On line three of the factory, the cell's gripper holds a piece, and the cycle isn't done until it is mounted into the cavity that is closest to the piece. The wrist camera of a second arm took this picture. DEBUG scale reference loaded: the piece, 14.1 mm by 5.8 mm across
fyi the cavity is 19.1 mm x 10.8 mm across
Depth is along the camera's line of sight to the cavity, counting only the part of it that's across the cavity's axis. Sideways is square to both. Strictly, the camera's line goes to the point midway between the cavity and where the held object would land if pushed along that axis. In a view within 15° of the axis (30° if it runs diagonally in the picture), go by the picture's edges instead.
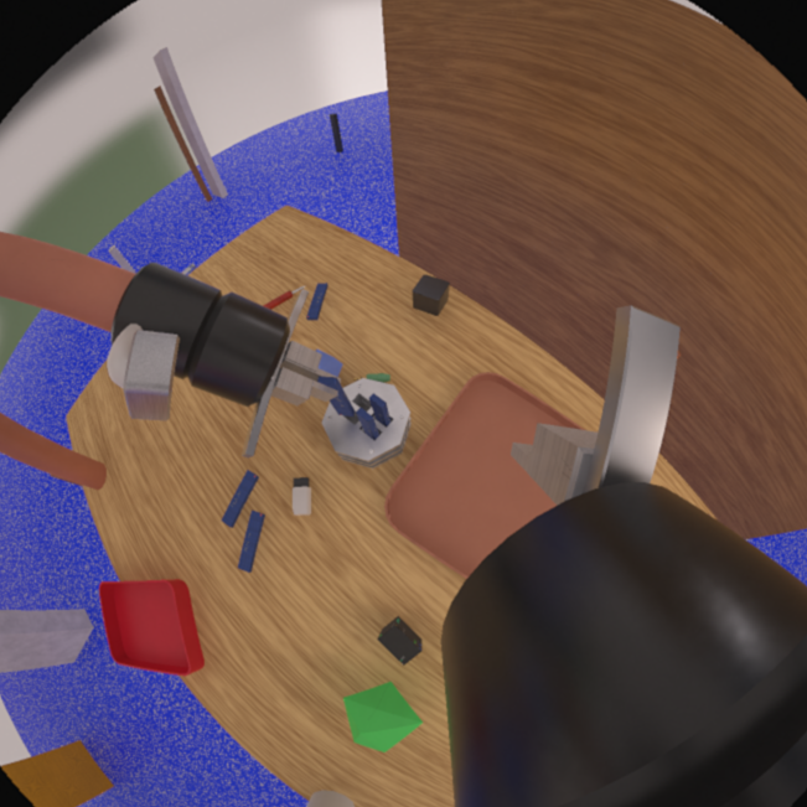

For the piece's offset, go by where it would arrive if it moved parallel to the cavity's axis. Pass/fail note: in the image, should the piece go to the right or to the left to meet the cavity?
To the right
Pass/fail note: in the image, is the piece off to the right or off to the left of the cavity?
Off to the left
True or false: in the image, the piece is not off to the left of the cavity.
False
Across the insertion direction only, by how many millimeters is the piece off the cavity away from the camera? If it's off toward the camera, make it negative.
-2 mm
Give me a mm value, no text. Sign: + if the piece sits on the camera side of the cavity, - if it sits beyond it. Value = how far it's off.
2
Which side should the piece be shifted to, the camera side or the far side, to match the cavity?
The far side, 2 mm.
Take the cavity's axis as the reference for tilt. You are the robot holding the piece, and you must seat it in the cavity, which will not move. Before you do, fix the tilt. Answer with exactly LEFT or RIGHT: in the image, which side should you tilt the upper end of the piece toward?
RIGHT
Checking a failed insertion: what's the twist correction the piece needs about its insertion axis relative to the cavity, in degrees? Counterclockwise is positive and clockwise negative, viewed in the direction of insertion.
-30°
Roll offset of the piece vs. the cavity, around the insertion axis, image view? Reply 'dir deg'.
ccw 30
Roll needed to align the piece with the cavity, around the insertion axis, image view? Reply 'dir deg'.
cw 30
